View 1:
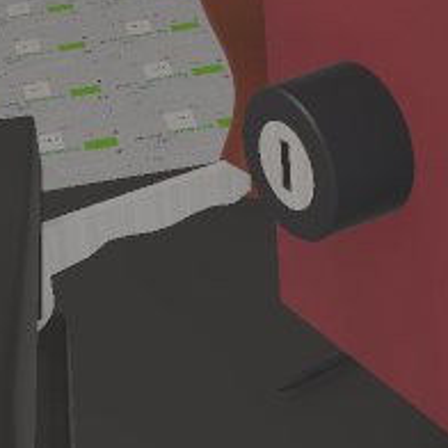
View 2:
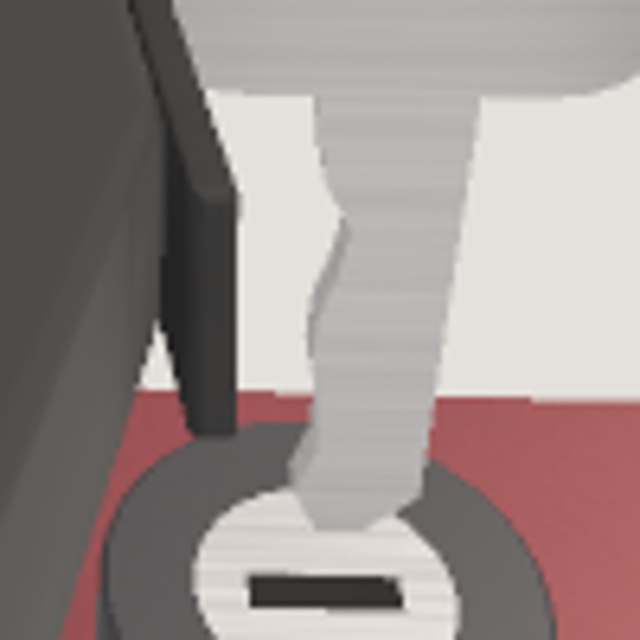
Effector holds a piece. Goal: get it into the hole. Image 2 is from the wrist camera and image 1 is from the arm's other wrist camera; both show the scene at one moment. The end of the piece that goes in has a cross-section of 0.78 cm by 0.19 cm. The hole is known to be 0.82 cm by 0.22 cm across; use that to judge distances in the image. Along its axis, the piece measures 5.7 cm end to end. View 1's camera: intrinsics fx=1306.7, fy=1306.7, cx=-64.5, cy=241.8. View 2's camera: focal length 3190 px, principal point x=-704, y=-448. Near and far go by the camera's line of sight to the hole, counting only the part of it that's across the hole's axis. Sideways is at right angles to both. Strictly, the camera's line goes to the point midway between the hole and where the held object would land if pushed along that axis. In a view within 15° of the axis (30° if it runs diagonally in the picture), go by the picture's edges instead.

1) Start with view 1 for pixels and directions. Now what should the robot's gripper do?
It's lined up and straight, so push it straight in.
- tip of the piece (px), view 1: x=247, y=179
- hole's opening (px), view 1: x=285, y=165
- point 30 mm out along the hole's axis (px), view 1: x=104, y=230
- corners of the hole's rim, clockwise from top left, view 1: x=280, y=138, x=289, y=143, x=291, y=192, x=282, y=187
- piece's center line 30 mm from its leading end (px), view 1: x=61, y=244
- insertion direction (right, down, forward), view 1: [0.92, -0.32, 0.23]
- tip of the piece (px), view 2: x=335, y=516
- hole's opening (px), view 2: x=324, y=592
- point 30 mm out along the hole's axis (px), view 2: x=374, y=215
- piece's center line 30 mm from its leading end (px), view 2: x=388, y=118
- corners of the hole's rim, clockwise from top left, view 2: x=245, y=572, x=398, y=578, x=405, y=612, x=250, y=607
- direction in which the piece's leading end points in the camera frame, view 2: [0.10, 0.81, 0.57]
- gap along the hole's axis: 6.7 mm
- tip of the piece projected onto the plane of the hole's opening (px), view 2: x=324, y=594
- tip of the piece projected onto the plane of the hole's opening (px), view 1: x=286, y=165
